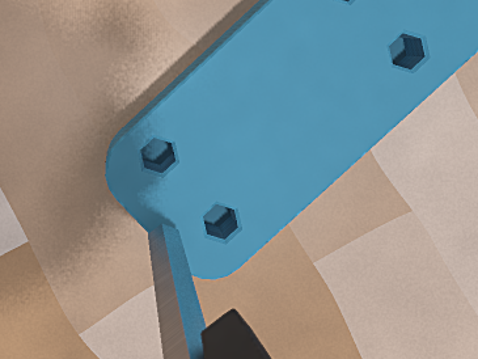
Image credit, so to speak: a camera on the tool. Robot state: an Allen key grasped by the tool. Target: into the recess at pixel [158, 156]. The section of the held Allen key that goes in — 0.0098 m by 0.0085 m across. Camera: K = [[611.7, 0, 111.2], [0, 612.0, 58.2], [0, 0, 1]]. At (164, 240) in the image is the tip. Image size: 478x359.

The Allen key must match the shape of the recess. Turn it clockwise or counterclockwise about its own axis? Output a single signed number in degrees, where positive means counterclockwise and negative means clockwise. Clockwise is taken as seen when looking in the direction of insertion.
4

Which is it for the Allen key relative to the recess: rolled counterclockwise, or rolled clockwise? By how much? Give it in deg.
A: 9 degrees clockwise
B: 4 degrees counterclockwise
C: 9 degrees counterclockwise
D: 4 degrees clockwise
D

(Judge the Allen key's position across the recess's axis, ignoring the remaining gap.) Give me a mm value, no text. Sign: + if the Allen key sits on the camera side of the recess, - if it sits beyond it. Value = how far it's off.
-22.3

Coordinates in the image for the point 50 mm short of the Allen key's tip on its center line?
(182, 329)

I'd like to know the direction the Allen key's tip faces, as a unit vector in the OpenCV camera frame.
[0.02, -0.04, 1.00]

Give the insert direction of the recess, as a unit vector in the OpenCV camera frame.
[0.02, -0.04, 1.00]

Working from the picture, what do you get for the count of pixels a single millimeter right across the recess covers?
3.6

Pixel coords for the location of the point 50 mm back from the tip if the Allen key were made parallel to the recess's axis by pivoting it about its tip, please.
(182, 329)

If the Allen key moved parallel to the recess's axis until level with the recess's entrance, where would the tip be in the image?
(163, 236)

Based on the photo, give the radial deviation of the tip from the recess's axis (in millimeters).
22.6 mm
